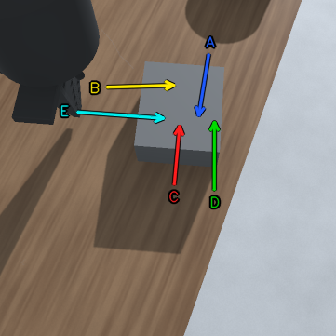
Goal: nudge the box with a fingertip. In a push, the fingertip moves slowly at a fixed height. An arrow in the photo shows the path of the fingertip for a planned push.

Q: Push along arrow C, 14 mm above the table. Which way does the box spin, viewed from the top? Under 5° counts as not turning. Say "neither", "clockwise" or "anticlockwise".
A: neither
